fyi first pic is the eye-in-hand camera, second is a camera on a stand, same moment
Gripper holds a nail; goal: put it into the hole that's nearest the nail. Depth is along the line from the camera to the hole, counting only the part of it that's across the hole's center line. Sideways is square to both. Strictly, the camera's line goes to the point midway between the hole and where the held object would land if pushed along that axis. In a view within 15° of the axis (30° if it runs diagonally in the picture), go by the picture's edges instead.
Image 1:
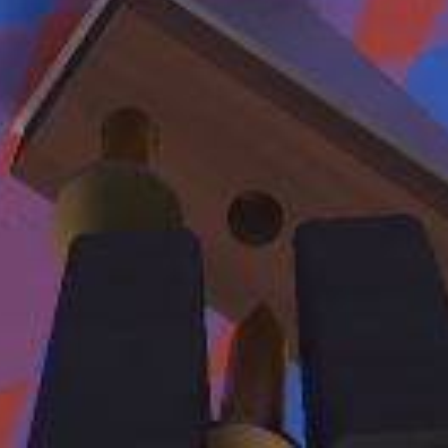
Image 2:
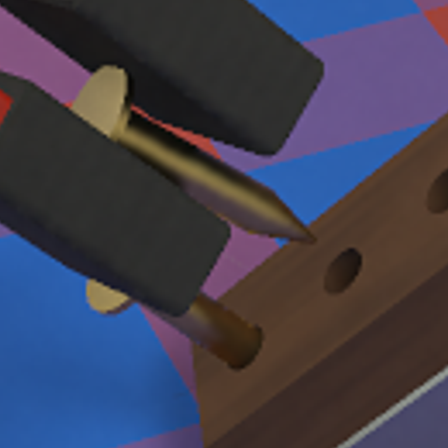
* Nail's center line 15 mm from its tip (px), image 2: (201, 178)
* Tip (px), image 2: (314, 241)
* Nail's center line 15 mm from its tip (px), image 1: (253, 397)
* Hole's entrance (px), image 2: (342, 271)
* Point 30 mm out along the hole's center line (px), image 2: (141, 123)
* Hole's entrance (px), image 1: (255, 218)
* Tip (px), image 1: (263, 305)
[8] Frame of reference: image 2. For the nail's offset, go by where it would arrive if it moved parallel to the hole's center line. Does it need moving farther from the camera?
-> Yes.
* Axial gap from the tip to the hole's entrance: 7.9 mm
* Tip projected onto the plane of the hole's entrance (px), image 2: (364, 278)
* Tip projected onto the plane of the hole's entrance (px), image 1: (259, 260)
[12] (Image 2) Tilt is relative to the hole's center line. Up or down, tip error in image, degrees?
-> Up 6.1°
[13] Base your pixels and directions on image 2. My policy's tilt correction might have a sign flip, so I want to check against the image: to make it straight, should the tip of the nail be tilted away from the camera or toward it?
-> The tip should be tilted away from the camera.
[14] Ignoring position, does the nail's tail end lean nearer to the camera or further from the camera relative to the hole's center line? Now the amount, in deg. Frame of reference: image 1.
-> 4.2° nearer
